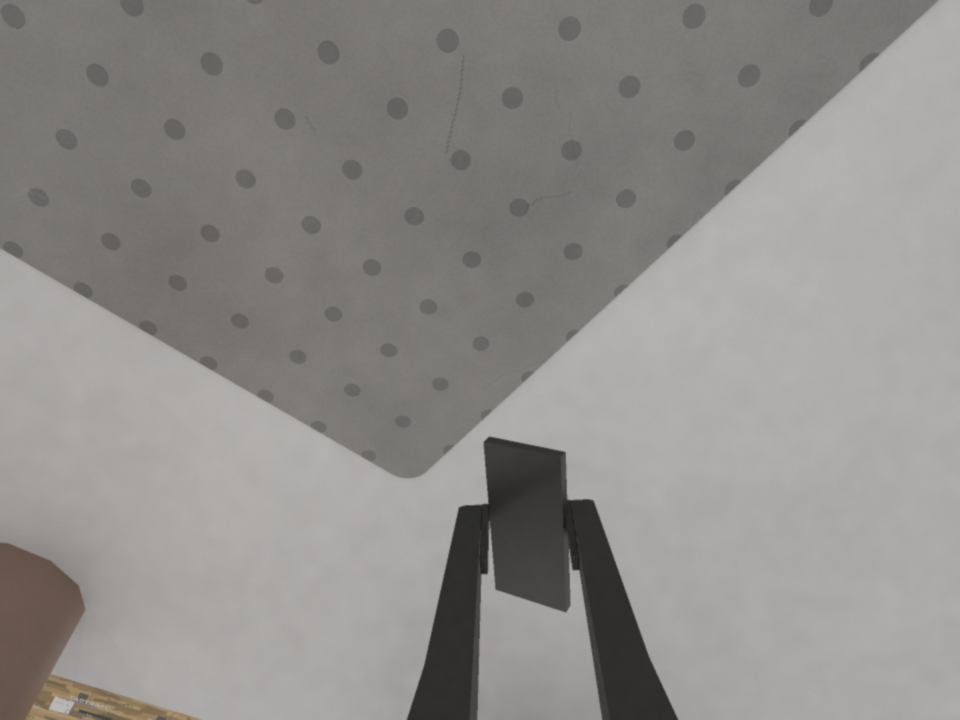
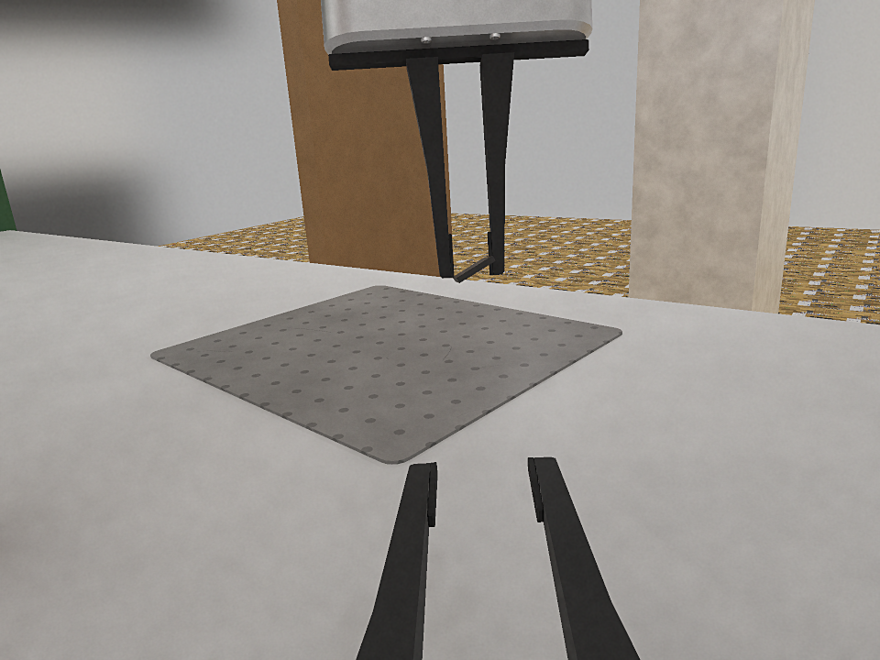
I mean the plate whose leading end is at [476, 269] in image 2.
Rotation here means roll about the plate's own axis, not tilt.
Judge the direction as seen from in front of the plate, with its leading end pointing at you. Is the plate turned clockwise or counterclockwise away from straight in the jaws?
counterclockwise
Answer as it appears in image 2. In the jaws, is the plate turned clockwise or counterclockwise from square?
counterclockwise
